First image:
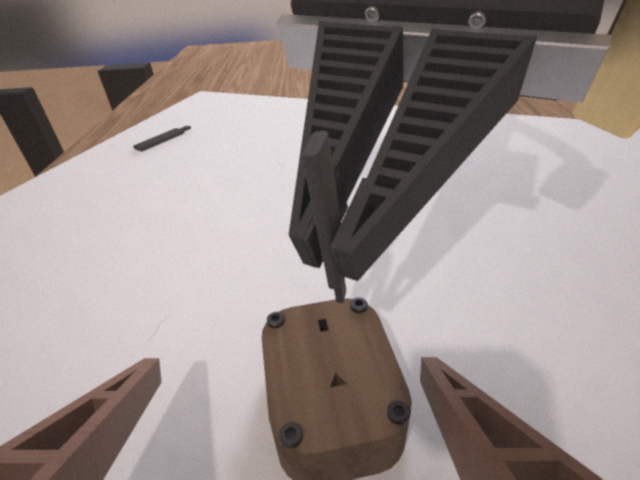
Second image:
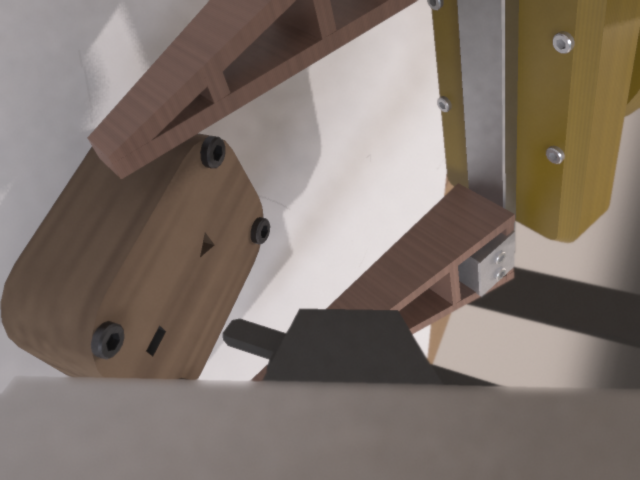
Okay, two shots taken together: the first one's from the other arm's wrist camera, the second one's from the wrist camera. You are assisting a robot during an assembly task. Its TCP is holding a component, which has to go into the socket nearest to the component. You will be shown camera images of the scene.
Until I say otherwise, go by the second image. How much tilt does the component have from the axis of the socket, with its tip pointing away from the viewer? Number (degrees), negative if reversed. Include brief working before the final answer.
If it were straight, the component would be seen about 62° from end-on
It's seen about 68° from end-on
Its tail end leans 68 - 62 = 6° away from the viewer, so its tip points toward the viewer
Final answer: -6

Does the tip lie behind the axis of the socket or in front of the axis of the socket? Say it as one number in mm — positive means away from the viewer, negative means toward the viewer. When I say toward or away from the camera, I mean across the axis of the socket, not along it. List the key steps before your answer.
The second image: tip at (227, 329), socket at (156, 341)
The first image: tip at (341, 298), socket at (323, 325)
Let g be the gap along the axis, d the offset away from the second image's camera, and s the offset downward in the second image
s ≈ -5.9 mm
In the second image it looks 10.8 mm out along the axis: 0.83 g + 0.55 d + 0.02 s = 10.8
In the first image it looks 6.3 mm across the axis (right is positive): -0.93 d - 0.37 s = 6.3
Solving: g = 16.1 mm, d = -4.4 mm
Final answer: -4.4

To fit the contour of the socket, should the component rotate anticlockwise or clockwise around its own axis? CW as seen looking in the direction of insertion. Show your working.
Across its tip, its midline runs from (222, 336) to (232, 323)
Matched to the socket, that would run from (223, 338) to (231, 321)
So it's rolled about 25° clockwise
Final answer: anticlockwise
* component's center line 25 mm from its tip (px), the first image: (331, 236)
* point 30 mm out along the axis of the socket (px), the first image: (318, 257)
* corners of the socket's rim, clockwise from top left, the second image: (159, 325), (166, 331), (153, 357), (145, 351)
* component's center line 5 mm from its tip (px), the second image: (252, 338)
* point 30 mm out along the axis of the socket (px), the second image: (295, 388)
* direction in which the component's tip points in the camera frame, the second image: [-0.93, -0.25, 0.28]
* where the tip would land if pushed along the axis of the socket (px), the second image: (154, 307)
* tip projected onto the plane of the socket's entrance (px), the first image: (342, 332)

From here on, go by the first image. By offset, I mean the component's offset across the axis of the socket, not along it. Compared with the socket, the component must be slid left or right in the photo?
Left

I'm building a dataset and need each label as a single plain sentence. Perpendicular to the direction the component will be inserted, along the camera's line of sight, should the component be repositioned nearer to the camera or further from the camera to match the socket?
It should be repositioned further from the camera.

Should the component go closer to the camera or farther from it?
Farther
